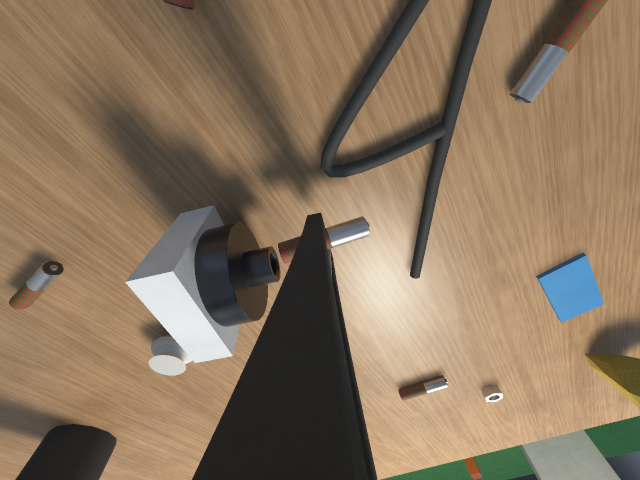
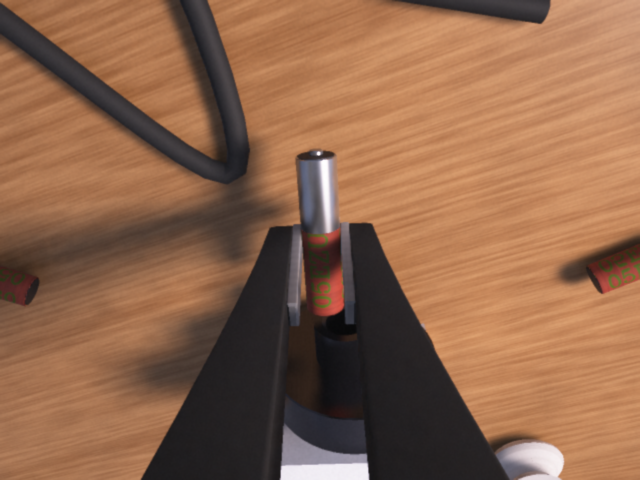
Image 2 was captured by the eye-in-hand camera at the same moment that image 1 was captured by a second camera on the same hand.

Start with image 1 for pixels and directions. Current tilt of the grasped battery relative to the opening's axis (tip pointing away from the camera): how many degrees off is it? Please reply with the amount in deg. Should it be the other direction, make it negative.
-7
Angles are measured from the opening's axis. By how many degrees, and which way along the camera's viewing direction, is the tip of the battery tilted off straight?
7° toward the camera
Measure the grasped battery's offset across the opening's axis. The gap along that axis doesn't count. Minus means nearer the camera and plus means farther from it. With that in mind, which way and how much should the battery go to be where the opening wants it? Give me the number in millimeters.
+3.4 mm
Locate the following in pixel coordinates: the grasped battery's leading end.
[281, 253]
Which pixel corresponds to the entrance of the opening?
[274, 263]
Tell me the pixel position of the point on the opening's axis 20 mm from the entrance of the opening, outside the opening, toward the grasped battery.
[313, 255]
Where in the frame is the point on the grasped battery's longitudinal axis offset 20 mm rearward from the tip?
[319, 240]
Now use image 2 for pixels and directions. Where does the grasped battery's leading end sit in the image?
[325, 307]
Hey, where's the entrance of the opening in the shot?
[344, 319]
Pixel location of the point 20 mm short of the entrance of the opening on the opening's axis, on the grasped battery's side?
[343, 262]
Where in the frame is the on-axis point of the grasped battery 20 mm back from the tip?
[321, 242]
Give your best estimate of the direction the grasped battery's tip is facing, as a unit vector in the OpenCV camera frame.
[0.06, 0.92, 0.39]
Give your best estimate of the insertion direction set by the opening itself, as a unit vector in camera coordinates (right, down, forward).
[0.05, 0.85, 0.53]
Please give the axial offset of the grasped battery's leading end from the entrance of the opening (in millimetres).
5.1
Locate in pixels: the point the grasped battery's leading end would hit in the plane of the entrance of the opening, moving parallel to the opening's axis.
[326, 320]
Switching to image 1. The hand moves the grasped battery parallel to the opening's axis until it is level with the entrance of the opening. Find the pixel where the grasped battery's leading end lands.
[271, 255]
